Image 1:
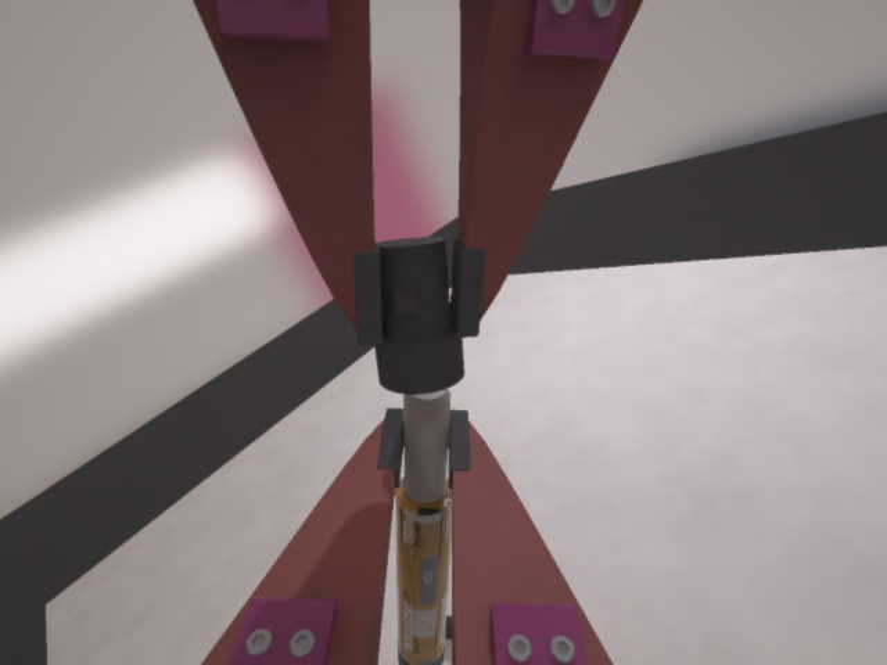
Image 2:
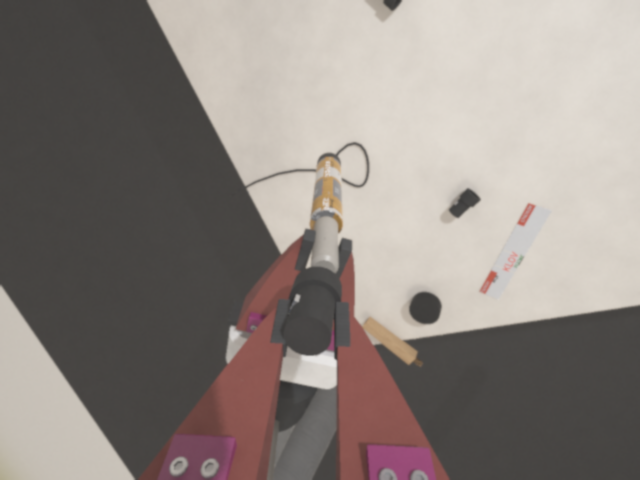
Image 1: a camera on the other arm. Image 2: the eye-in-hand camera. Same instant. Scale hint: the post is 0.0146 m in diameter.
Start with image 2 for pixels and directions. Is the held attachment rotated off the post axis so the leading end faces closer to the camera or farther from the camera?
farther
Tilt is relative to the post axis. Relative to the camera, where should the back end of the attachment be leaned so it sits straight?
Away from the camera
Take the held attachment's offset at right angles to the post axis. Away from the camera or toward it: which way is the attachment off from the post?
away
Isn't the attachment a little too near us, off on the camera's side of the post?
No
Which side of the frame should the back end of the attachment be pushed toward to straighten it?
Right
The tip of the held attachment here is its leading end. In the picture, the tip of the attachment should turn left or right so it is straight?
left
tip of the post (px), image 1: (427, 389)
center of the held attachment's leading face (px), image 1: (422, 376)
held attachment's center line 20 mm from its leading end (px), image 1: (415, 308)
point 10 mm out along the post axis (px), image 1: (428, 361)
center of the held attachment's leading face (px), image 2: (317, 287)
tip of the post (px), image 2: (324, 268)
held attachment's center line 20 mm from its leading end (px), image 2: (312, 310)
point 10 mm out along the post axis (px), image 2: (323, 281)
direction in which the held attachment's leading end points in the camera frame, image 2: [0.10, -0.37, 0.92]
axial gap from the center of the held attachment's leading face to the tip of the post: 9 mm
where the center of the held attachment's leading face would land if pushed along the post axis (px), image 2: (318, 276)
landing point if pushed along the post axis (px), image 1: (421, 400)
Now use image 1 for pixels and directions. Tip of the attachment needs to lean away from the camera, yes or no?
Yes
